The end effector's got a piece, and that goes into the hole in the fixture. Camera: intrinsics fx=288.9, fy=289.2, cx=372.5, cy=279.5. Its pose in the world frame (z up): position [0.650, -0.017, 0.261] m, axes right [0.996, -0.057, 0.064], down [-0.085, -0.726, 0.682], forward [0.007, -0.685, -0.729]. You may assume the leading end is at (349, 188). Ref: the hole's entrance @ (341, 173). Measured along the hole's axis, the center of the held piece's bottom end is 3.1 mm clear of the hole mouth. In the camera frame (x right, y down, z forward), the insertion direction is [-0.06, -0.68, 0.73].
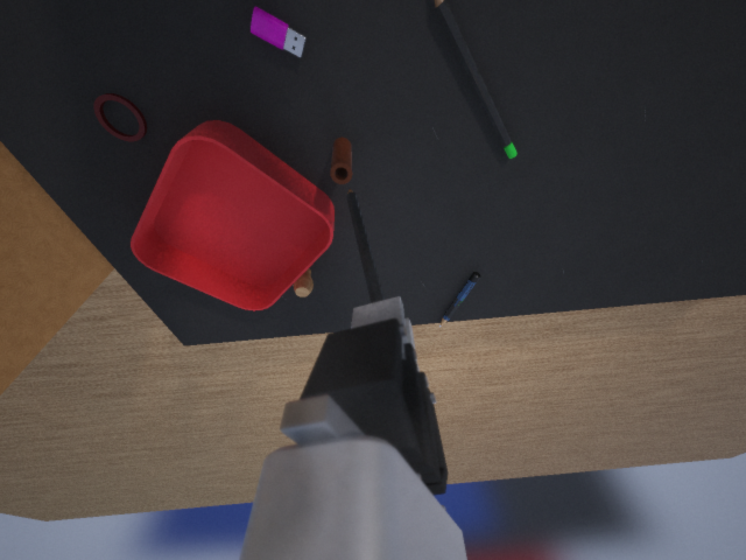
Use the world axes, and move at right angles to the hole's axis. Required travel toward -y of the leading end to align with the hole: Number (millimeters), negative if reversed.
-10.4

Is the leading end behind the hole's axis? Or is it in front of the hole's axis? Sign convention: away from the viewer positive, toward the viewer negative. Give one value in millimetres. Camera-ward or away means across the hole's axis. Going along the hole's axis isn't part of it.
9.7

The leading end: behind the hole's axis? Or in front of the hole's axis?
behind

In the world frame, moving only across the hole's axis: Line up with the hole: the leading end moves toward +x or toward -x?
-x

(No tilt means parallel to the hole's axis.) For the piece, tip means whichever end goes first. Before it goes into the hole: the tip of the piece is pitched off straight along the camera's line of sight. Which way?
Toward the lens

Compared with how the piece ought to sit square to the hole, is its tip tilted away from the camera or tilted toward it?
Toward it

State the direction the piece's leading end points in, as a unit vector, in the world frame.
[-0.12, 0.11, -0.99]

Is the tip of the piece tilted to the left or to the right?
The tip is tilted to the left.

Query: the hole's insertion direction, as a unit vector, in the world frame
[0.00, 0.00, -1.00]
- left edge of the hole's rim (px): (334, 173)
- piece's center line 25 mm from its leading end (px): (354, 208)
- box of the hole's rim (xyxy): [334, 167, 347, 180]
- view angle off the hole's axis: 23 deg
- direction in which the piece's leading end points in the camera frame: [-0.19, -0.74, 0.64]
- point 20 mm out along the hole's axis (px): (340, 186)
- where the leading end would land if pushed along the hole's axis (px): (349, 187)
